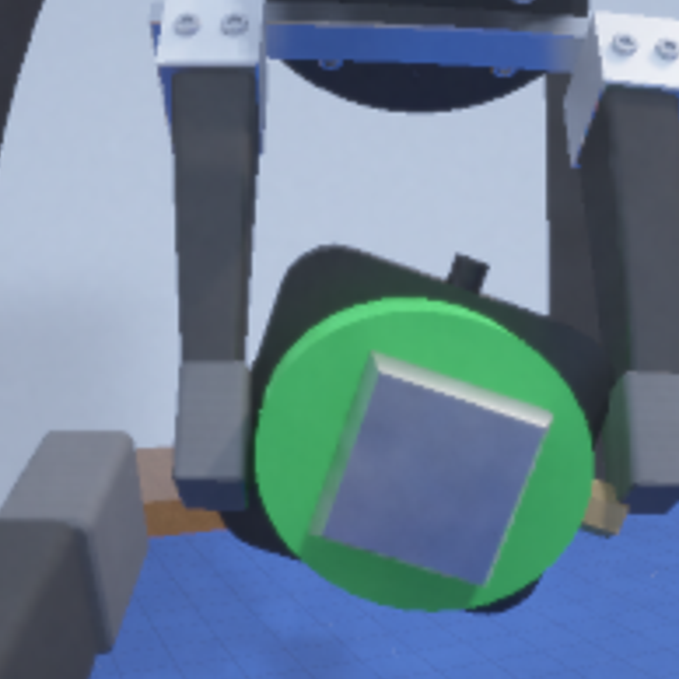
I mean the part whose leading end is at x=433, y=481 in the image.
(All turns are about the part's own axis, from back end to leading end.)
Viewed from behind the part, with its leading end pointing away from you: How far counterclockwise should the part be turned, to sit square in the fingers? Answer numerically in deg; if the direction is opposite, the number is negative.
-18
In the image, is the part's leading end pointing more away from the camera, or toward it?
toward
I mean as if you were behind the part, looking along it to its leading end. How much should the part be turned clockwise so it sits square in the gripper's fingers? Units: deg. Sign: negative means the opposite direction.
18
